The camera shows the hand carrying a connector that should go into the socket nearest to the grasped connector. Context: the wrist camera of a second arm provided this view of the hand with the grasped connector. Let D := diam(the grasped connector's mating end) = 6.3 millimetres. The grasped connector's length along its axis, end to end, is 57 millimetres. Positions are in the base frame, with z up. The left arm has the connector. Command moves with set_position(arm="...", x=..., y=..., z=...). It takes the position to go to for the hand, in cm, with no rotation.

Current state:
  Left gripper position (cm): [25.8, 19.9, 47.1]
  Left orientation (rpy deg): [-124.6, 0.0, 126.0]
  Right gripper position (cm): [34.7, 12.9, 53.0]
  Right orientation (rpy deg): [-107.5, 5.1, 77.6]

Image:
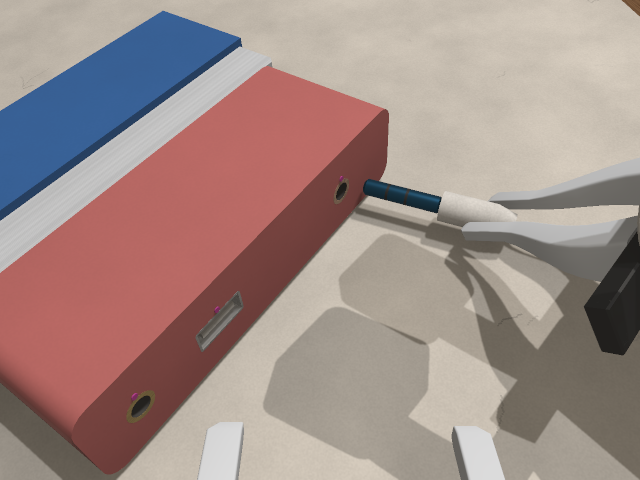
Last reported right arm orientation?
[-107.5, 5.1, 77.6]
